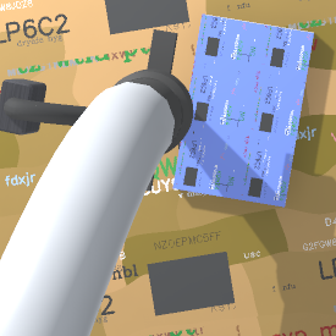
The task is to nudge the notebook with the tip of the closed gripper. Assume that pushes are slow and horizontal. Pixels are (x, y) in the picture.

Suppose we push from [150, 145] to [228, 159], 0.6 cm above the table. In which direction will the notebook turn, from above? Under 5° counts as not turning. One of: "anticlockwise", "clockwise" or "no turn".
anticlockwise
